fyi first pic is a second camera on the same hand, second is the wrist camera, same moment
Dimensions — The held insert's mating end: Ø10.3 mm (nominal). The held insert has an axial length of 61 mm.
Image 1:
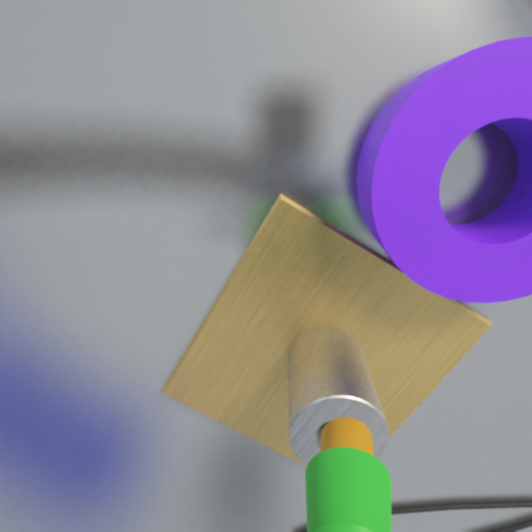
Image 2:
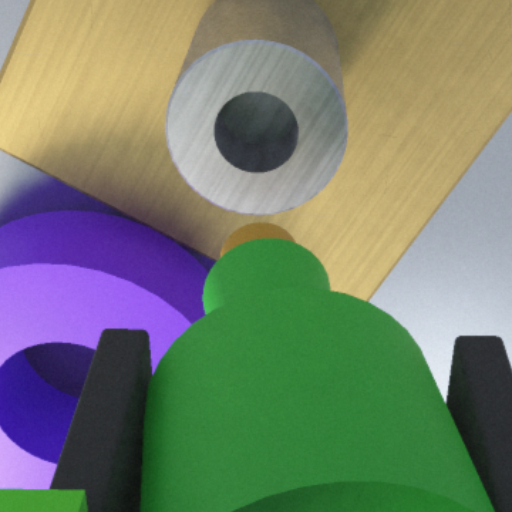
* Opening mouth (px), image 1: (338,437)
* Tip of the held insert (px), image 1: (346,435)
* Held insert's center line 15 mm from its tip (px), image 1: (347,501)
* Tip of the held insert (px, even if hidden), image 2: (259,257)
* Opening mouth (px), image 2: (256,133)
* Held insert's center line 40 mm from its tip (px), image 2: (297,448)
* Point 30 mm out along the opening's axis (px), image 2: (244,233)
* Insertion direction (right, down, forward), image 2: [0.02, -0.54, 0.84]
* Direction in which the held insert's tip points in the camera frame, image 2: [-0.11, -0.51, 0.85]
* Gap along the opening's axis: 13 mm
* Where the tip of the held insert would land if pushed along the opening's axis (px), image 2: (262,215)
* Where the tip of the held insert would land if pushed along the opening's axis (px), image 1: (338,396)
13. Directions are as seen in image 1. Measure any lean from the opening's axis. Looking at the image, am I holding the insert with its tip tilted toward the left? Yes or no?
No
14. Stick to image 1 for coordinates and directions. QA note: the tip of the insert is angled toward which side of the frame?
Right
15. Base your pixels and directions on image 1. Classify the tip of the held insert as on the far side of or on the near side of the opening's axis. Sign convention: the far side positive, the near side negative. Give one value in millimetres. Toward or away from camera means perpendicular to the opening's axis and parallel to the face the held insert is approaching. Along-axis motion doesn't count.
-12
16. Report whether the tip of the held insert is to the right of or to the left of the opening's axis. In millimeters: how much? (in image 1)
Right, 2 mm
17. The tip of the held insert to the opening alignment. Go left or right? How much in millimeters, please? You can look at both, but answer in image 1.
Left, 2 mm
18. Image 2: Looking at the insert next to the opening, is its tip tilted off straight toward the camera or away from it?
Its tip is tilted off away from the camera.
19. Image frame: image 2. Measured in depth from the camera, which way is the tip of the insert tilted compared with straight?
Away from the camera
